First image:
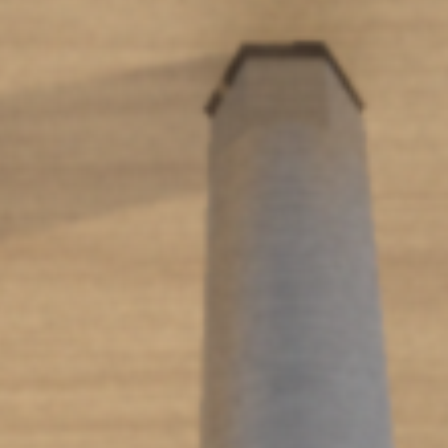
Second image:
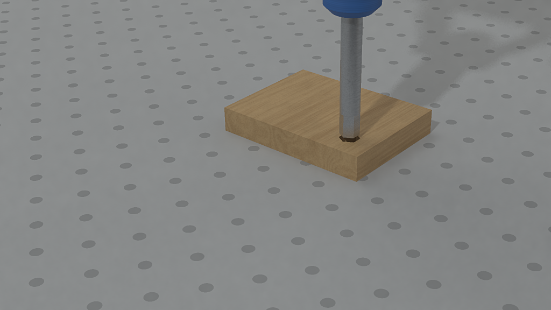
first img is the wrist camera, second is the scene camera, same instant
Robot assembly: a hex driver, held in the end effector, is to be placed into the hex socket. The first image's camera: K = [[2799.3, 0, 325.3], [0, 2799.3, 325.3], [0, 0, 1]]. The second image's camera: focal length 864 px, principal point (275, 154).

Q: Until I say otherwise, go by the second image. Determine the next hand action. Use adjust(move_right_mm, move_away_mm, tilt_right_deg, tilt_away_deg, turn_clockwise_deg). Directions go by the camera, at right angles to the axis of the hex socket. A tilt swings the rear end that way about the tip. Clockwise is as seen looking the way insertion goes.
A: adjust(0.1, 0.1, 0, 0, 0)
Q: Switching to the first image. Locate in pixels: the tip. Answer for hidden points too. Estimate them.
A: (286, 117)
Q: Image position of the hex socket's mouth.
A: (284, 107)
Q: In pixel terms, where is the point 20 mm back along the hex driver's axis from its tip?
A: (291, 289)
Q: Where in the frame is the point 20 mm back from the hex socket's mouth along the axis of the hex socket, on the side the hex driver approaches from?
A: (289, 275)
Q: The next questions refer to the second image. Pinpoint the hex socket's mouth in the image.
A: (349, 137)
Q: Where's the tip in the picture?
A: (349, 134)
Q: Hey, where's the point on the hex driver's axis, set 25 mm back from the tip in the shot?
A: (350, 76)
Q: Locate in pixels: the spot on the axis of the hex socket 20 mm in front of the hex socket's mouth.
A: (350, 91)
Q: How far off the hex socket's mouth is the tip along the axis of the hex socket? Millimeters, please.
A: 1.4 mm
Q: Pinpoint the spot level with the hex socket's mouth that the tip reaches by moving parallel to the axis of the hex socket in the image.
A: (349, 137)
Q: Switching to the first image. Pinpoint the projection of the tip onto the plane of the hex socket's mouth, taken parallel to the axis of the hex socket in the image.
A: (286, 107)
